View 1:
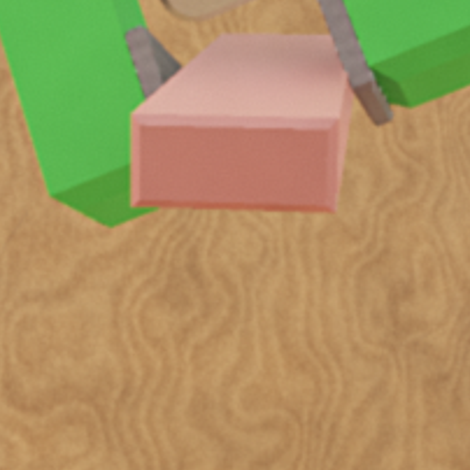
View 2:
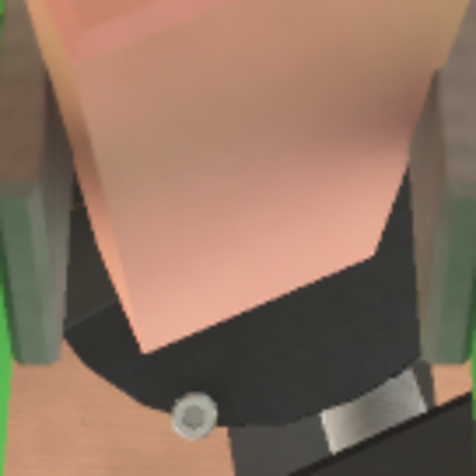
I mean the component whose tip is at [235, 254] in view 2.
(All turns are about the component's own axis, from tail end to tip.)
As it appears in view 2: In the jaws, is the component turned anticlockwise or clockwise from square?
anticlockwise
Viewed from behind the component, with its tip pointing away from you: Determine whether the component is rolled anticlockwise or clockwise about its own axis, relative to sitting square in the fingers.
anticlockwise
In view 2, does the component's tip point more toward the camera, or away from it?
away
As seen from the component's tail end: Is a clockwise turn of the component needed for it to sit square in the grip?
yes
